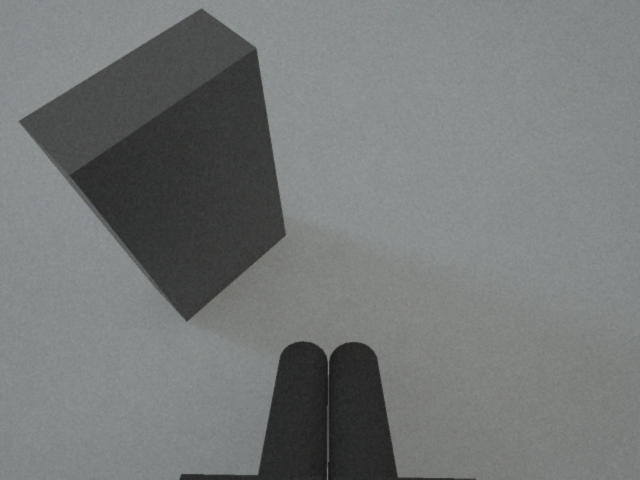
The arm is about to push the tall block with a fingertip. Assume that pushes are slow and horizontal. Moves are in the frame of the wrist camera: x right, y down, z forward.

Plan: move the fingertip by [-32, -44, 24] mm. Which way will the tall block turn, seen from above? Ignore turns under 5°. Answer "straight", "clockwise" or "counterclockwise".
counterclockwise

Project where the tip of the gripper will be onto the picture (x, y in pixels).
[224, 208]

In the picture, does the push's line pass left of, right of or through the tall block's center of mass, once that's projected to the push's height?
Right of it
